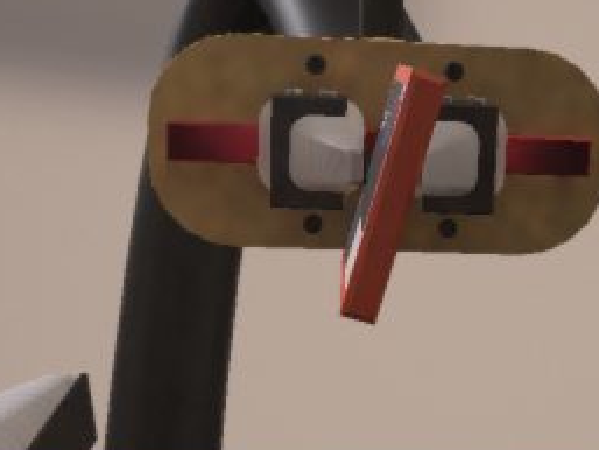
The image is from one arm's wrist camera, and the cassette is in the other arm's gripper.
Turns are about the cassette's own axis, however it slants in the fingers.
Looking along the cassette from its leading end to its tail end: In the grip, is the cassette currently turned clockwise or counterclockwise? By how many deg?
Clockwise, 15°
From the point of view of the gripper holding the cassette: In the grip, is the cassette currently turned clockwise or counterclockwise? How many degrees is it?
Counterclockwise, 15°
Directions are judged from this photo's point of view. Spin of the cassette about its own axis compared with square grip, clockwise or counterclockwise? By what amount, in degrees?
Clockwise, 15°
